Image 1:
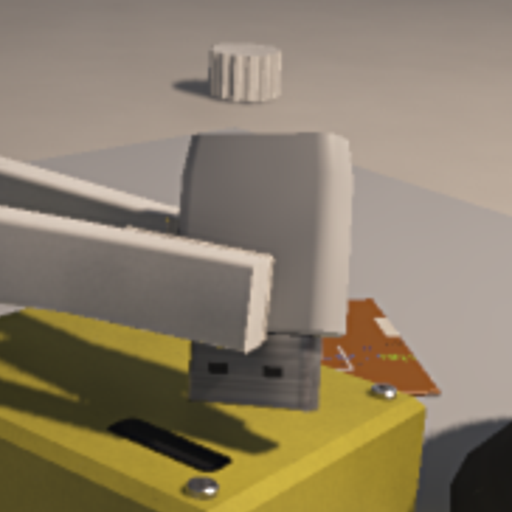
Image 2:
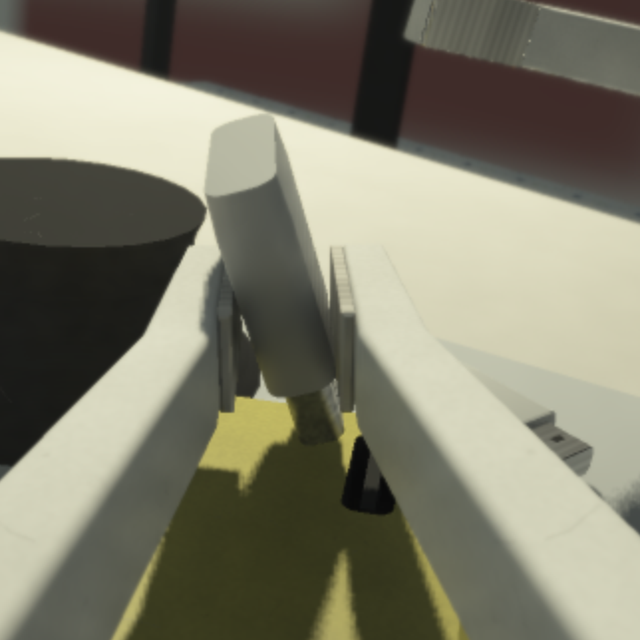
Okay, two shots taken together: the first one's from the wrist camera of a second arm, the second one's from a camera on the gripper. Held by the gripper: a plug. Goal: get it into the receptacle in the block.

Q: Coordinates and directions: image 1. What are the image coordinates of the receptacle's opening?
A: (168, 444)

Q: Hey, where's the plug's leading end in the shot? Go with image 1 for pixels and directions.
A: (251, 406)

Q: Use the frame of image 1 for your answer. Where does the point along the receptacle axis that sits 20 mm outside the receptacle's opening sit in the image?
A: (180, 311)

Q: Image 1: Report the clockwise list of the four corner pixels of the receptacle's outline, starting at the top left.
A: (101, 428), (131, 415), (238, 460), (209, 475)

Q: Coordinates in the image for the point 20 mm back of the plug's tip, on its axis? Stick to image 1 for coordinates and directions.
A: (260, 268)

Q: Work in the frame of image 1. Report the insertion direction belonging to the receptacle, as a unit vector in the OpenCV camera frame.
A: [-0.09, 0.99, 0.13]

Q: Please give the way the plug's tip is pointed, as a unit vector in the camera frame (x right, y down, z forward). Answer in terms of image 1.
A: [-0.07, 0.97, -0.23]

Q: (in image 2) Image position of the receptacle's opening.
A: (373, 471)

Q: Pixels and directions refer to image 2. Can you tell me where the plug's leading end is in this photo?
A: (318, 399)

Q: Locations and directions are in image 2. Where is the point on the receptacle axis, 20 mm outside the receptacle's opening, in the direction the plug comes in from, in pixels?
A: (385, 336)

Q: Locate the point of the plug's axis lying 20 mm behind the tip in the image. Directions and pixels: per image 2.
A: (282, 283)

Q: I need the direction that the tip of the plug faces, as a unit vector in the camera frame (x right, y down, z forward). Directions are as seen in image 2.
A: [0.27, 0.86, 0.43]

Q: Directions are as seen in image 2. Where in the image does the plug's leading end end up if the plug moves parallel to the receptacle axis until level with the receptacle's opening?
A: (316, 434)

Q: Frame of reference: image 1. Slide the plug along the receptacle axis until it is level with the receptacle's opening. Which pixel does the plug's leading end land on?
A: (247, 442)

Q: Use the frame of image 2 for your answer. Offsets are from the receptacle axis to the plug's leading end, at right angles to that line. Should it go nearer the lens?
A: Yes

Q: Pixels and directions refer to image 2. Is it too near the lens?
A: No

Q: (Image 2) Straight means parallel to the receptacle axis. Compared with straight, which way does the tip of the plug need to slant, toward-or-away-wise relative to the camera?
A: Toward the camera

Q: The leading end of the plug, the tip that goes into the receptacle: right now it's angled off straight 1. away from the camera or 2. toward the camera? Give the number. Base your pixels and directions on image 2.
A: 1

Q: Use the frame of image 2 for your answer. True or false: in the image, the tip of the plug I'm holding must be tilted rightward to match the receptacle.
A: False

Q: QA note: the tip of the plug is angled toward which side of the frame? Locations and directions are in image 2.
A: Right

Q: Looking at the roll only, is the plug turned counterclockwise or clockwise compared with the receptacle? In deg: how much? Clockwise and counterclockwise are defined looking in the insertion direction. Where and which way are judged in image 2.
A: Counterclockwise, 11 degrees

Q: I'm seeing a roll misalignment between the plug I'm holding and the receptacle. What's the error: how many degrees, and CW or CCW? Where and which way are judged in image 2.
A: 11° CCW

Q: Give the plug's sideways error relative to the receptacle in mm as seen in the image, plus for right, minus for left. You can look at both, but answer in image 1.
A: +11.5 mm

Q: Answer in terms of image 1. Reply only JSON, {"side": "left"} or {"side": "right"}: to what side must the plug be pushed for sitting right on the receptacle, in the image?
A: {"side": "left"}
